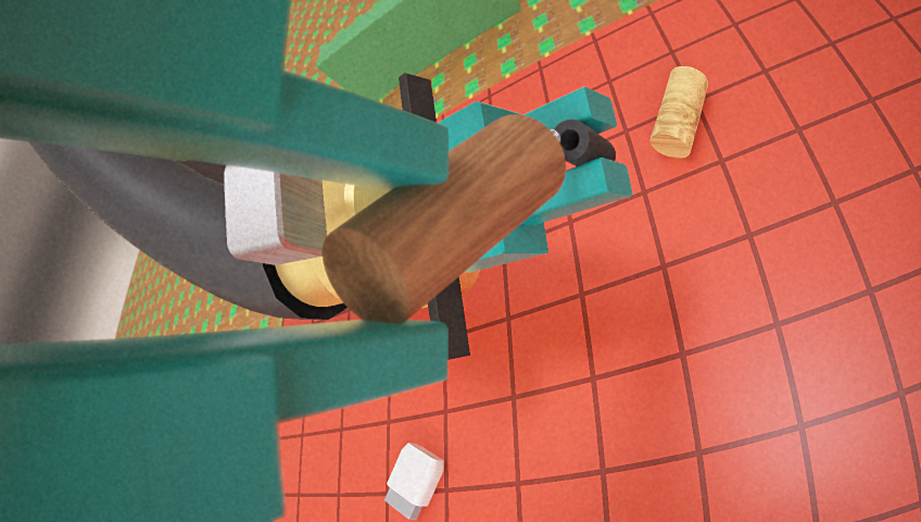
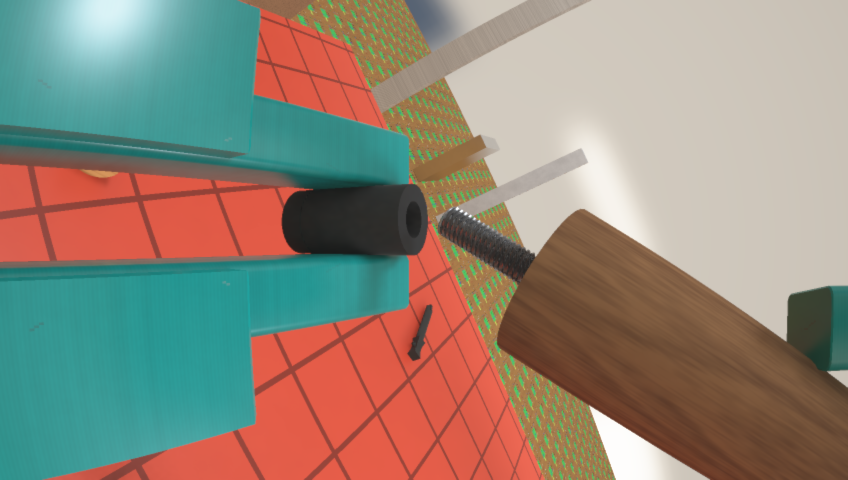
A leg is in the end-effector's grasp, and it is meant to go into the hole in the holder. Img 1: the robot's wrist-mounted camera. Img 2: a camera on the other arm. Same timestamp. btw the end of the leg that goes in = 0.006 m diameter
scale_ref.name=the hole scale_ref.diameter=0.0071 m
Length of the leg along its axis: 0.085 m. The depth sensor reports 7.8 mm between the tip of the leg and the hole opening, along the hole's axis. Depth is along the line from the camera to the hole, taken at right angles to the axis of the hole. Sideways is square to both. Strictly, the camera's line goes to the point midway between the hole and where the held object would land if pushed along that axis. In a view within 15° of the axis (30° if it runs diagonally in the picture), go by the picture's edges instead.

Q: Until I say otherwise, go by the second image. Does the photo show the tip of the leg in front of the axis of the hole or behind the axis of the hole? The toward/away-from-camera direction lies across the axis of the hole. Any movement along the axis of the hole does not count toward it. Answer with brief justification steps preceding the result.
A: The second image: leading end at (447, 220), hole at (413, 219)
The first image: leading end at (552, 137), hole at (569, 139)
Let g be the gap along the axis, d the offset away from the second image's camera, and s the offset downward in the second image
s ≈ 0.3 mm
In the second image it looks 6.0 mm out along the axis: 0.91 g + 0.42 d = 6.0
In the first image it looks 5.0 mm out along the axis: 0.45 g - 0.62 d - 0.64 s = 5.0
Solving: g = 7.8 mm, d = -2.7 mm
So: in front
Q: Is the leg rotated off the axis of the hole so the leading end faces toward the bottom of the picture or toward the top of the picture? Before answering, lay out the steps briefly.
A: Leading end at (447, 220)
50 mm back along its center line: (697, 377)
If it were straight, that would be at (735, 218)
The difference has a component of 152.5 px toward the bottom of the picture
At about 6.42 px/mm, that's 152.5 / 6.42 = 23.8 mm
Its tail end leans asin(23.8 / 50) = 28° that way, so its leading end points toward the top of the picture
So: up
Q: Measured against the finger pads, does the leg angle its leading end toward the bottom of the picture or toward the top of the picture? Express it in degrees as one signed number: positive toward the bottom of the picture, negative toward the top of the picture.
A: -30
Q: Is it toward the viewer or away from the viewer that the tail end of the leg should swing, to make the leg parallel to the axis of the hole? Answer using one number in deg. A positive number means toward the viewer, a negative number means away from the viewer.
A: -10
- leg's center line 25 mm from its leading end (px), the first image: (514, 165)
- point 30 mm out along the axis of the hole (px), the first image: (525, 115)
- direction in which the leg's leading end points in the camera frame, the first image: [0.55, -0.48, 0.68]
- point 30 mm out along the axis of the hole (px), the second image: (573, 217)
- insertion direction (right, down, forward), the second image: [-0.91, 0.00, 0.41]
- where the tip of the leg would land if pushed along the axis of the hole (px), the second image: (408, 221)
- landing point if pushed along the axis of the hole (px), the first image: (562, 143)
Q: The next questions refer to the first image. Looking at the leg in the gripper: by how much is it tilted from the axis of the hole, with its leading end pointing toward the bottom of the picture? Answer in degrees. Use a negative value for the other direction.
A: -27
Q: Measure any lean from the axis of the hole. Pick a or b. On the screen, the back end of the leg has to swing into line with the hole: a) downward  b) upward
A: b
